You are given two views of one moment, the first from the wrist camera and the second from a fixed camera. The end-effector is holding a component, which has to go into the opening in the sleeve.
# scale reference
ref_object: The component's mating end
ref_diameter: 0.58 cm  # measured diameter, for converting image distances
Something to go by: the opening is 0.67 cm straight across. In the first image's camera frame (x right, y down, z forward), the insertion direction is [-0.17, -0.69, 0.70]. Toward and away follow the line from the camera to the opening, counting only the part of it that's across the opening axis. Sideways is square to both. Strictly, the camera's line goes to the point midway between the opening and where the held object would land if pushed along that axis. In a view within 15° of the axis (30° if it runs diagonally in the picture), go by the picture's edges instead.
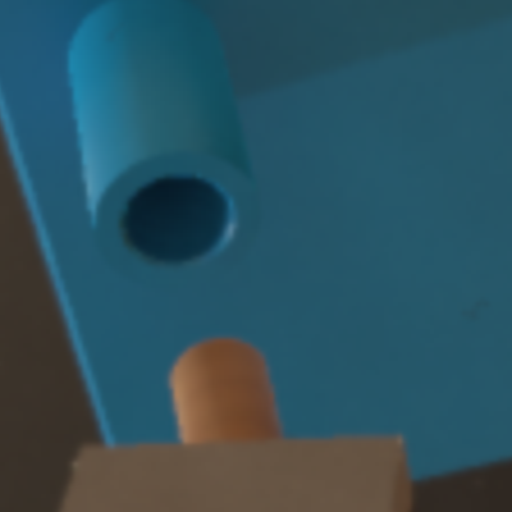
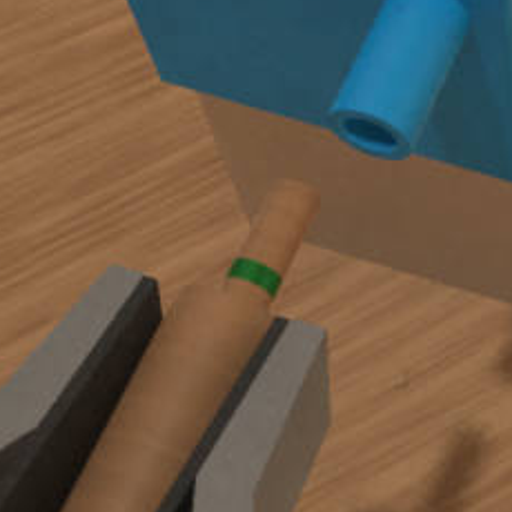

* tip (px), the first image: (218, 373)
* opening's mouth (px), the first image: (178, 222)
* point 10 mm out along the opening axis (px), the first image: (198, 324)
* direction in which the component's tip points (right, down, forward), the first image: [-0.18, -0.70, 0.70]
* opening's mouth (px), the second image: (369, 135)
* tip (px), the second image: (298, 191)
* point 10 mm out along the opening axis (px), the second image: (334, 208)
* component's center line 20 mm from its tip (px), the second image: (219, 348)
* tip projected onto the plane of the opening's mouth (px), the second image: (330, 125)
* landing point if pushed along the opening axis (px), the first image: (200, 280)
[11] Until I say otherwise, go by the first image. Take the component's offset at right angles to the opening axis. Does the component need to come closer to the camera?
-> Yes.
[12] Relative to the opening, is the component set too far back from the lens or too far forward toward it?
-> Too far back from the lens, 4.9 mm.
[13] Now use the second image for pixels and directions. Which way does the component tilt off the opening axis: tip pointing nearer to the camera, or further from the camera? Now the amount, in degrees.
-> 0°
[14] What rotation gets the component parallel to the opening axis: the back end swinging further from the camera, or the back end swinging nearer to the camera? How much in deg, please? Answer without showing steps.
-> 0°
